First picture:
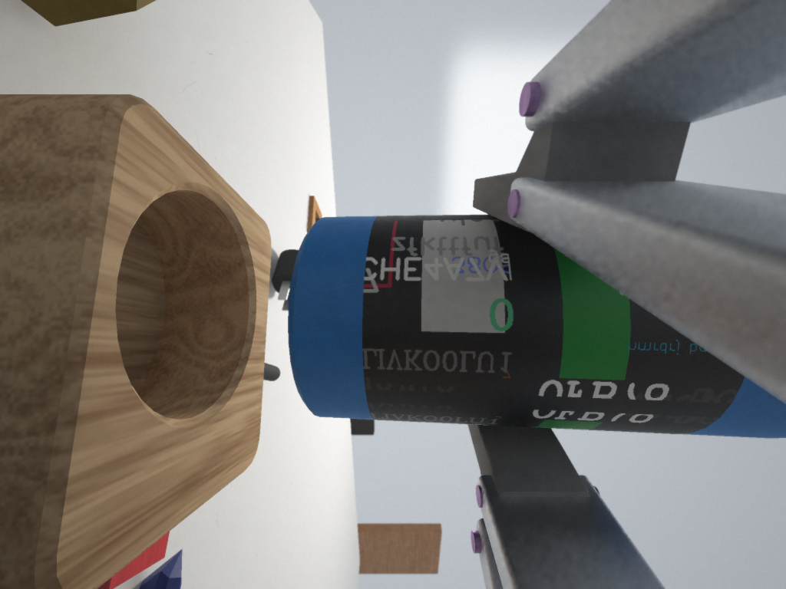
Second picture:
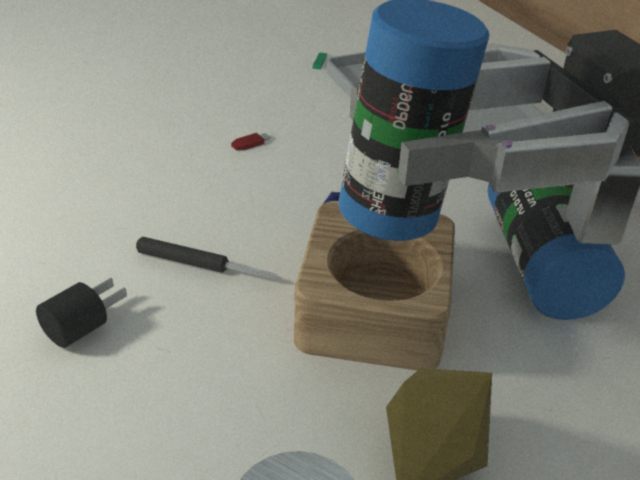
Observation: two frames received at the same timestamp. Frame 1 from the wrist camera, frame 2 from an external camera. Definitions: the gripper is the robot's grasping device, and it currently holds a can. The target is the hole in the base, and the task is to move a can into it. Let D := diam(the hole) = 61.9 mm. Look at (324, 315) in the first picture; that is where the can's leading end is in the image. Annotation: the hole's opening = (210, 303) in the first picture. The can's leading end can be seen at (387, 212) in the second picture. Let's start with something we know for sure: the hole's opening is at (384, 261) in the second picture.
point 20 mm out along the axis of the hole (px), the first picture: (280, 303)
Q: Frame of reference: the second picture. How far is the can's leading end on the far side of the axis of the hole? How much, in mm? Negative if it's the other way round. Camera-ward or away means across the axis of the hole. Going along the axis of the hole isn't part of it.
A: 3.1
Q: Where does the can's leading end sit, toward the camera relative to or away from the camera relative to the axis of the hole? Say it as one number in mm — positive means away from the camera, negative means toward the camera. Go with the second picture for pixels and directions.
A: 3.1
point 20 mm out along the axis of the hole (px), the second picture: (387, 233)
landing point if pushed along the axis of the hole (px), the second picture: (382, 258)
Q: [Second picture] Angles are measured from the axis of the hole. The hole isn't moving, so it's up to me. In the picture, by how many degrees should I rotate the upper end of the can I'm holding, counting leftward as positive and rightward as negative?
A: 6°
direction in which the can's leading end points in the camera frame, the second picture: [-0.13, 0.79, 0.60]
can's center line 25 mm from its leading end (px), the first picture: (411, 316)
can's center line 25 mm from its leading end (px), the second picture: (396, 173)
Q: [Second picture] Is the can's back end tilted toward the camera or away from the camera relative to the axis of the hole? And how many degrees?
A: 1 degree away
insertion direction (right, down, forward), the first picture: [-1.00, 0.00, 0.00]
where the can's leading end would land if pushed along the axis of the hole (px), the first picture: (211, 315)
